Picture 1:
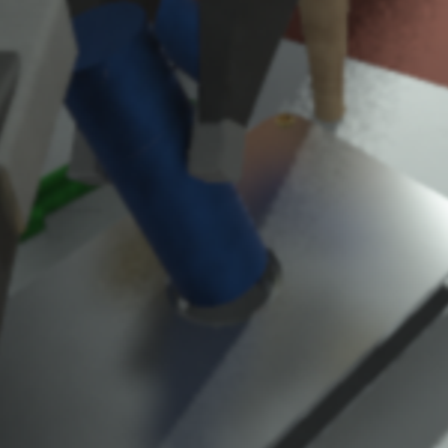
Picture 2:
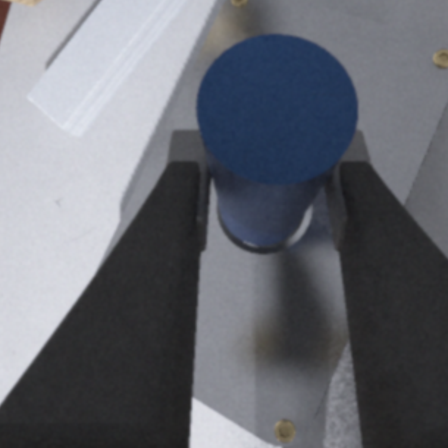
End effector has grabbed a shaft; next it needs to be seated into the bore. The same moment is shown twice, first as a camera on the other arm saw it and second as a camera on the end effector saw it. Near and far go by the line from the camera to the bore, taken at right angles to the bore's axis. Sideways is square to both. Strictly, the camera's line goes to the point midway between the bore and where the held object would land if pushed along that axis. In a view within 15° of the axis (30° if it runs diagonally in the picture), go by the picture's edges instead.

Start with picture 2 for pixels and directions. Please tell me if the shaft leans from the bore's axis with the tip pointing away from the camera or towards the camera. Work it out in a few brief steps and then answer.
Tip at [261, 203]
50 mm back along its center line: [269, 152]
If it were straight, that would be at [201, 168]
The difference has a component of 47.5 px towards the camera
At about 4.77 px/mm, that's 47.5 / 4.77 = 10.0 mm
Its tail end leans asin(10.0 / 50) = 12° that way, so its tip points away from the camera
So: away
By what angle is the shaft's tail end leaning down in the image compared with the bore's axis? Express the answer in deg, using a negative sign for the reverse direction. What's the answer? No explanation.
-11
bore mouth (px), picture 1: [224, 278]
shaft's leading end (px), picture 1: [221, 268]
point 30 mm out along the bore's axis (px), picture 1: [210, 193]
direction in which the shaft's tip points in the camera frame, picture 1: [0.31, 0.78, 0.55]
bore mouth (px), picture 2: [263, 204]
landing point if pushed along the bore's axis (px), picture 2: [264, 205]
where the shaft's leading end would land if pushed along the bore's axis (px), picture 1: [223, 277]
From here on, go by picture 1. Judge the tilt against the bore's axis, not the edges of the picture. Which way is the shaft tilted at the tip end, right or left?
Right
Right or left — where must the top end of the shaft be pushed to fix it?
It must be pushed to the right.
